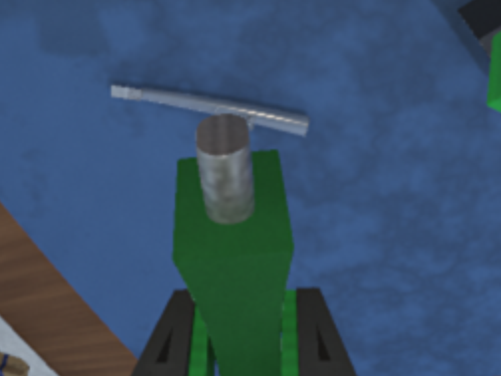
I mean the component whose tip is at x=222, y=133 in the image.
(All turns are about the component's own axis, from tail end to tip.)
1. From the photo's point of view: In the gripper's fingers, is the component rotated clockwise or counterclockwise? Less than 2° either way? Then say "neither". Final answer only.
counterclockwise
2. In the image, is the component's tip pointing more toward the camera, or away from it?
toward
